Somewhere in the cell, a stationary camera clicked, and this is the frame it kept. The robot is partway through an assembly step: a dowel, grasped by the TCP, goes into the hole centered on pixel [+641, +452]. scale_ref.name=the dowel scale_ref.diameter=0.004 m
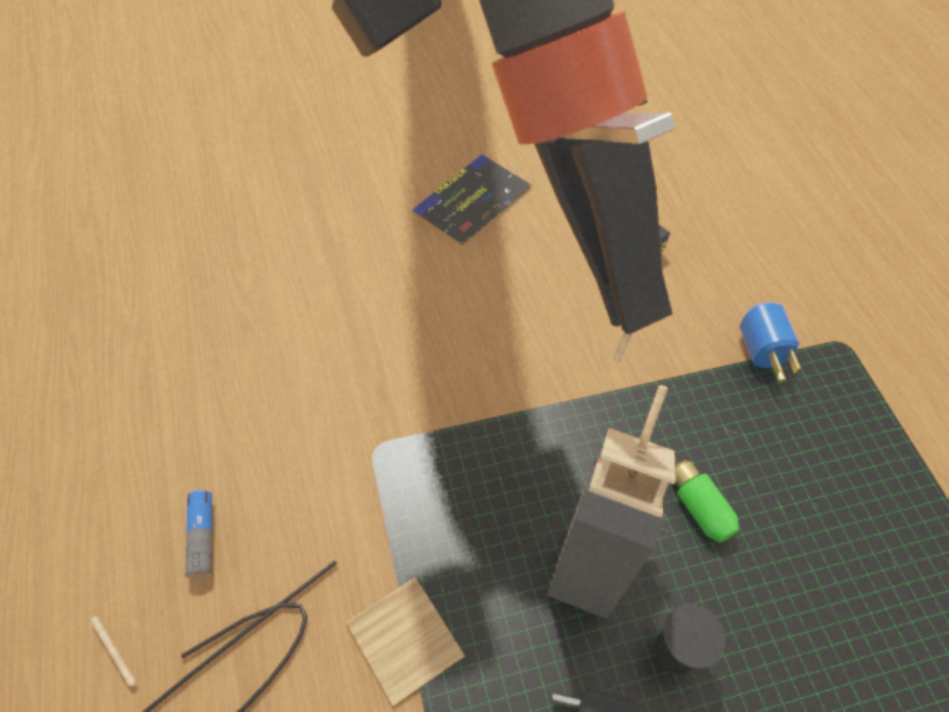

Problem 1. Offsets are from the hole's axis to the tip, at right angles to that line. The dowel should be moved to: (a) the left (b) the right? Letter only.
b
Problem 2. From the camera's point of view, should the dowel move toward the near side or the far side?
Toward the near side.
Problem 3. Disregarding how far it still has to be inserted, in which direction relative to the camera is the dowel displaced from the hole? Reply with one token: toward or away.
away
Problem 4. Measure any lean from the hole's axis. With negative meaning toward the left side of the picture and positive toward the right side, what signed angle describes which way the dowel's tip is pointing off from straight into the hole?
-5°
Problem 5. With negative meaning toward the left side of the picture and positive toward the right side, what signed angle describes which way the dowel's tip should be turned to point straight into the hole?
+5°
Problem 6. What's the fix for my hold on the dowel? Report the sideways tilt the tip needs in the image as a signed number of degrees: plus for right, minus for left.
5°
